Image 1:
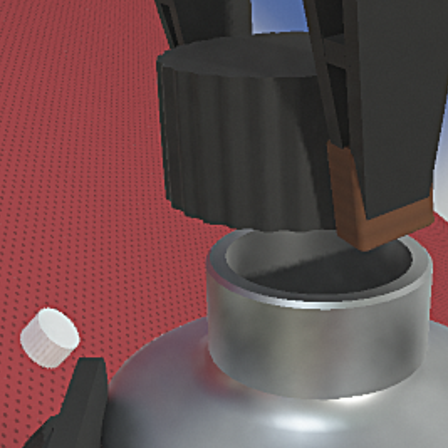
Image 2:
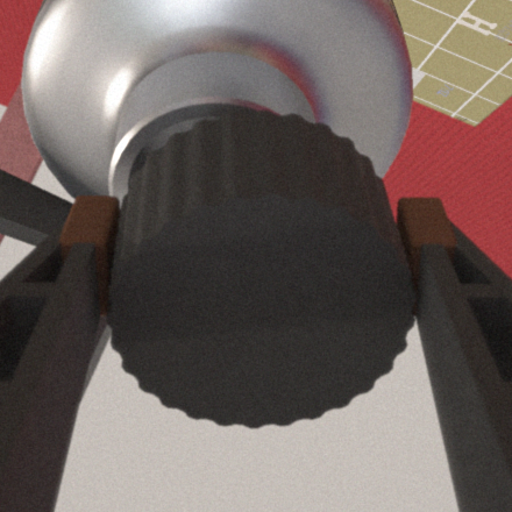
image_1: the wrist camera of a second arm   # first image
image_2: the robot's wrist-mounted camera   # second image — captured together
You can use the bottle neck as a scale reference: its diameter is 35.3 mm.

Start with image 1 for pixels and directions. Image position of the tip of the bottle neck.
[319, 254]
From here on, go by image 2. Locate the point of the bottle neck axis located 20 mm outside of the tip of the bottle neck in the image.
[213, 273]
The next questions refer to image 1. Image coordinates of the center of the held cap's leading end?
[299, 184]
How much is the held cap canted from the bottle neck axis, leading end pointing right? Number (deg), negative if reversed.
+2.5
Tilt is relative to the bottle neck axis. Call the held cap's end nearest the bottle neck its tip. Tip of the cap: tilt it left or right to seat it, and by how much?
Left by 2.5°
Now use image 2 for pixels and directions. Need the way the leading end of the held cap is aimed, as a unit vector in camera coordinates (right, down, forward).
[-0.06, -0.51, 0.86]
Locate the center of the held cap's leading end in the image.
[255, 227]
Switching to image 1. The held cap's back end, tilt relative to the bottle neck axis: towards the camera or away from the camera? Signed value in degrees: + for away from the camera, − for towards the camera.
+0.5
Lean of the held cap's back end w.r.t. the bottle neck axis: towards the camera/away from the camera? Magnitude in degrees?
Away, 0.5°
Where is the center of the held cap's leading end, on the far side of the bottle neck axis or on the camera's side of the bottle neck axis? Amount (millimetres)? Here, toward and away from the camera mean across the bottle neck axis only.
Far side, 5.4 mm
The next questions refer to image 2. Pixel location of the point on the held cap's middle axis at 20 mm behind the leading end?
[262, 316]
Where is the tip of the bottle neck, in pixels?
[216, 191]
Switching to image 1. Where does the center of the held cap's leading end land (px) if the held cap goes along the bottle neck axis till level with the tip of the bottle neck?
[298, 241]
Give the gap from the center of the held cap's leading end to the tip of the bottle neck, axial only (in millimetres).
9.5 mm
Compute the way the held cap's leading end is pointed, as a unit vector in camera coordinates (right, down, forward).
[0.00, 0.94, 0.34]
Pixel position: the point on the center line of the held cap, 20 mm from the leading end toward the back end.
[295, 57]
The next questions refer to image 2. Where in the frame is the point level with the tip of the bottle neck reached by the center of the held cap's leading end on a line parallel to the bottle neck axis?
[254, 190]
